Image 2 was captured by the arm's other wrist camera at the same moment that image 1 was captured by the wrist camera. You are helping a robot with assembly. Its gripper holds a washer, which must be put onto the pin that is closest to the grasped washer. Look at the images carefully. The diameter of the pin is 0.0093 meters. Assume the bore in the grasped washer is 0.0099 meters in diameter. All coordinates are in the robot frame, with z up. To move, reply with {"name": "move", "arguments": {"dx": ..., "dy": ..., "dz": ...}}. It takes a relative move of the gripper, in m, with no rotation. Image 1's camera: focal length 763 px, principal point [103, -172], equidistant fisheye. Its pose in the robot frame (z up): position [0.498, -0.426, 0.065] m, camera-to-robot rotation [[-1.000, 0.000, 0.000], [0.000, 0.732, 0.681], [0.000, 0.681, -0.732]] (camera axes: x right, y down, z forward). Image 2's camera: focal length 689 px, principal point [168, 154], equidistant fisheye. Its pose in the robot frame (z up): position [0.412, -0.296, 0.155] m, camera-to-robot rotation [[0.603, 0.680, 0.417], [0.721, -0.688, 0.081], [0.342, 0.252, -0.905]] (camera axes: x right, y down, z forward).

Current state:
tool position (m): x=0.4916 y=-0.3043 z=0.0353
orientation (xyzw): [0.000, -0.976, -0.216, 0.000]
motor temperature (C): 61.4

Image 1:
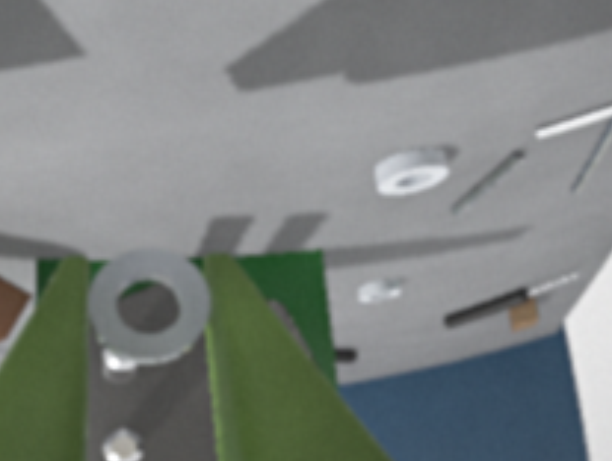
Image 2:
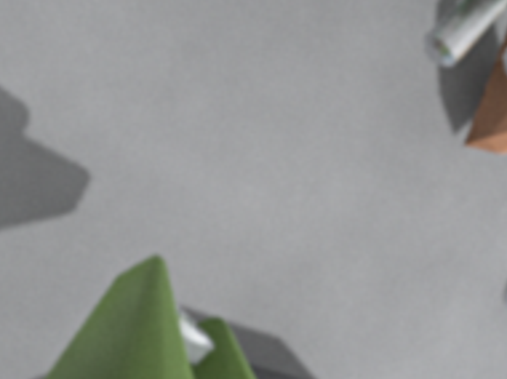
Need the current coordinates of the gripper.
x=0.4916 y=-0.3043 z=0.0353
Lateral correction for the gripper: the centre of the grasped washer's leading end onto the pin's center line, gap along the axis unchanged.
{"name": "move", "arguments": {"dx": 0.0019, "dy": 0.0000, "dz": -0.0039}}
